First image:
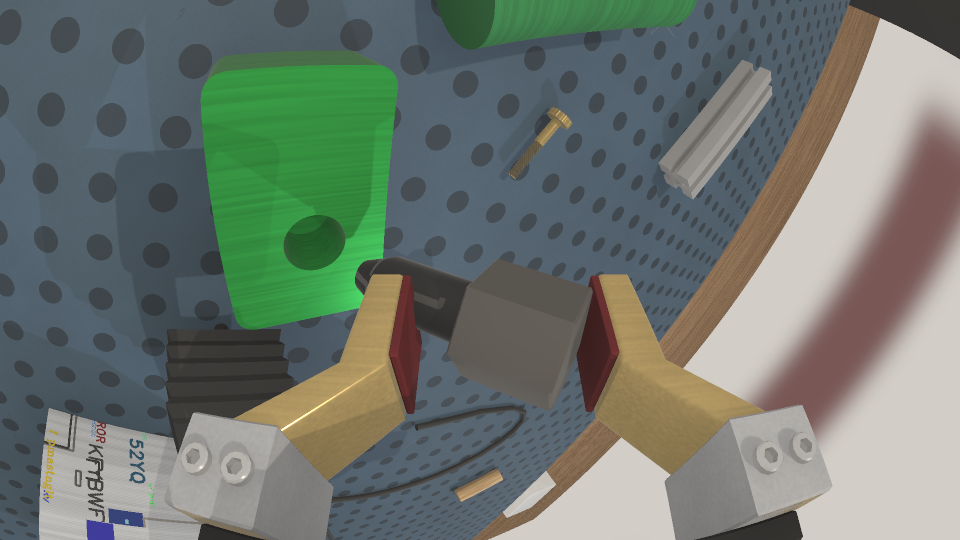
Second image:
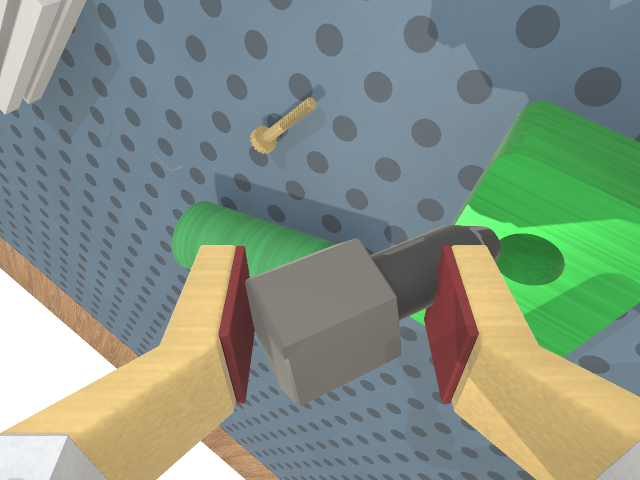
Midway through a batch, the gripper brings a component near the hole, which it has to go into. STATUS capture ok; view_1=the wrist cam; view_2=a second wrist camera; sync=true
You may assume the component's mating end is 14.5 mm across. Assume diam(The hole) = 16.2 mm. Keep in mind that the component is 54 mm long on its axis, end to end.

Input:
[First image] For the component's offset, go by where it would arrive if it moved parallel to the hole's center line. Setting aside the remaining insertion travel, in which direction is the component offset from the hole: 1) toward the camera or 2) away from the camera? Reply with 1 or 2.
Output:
2

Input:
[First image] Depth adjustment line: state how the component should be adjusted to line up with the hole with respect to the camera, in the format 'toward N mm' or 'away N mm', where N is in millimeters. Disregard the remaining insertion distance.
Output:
toward 9 mm

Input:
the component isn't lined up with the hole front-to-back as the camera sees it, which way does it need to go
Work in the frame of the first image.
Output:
forward, toward the camera

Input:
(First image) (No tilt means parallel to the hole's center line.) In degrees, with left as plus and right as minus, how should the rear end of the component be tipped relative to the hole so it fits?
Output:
+32.5°

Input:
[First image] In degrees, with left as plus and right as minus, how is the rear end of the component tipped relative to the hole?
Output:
-32.5°

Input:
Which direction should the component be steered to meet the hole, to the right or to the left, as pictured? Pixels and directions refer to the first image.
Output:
It should be steered to the left.

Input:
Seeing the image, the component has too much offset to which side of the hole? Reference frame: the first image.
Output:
The right

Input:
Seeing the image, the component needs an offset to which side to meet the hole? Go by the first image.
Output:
The left
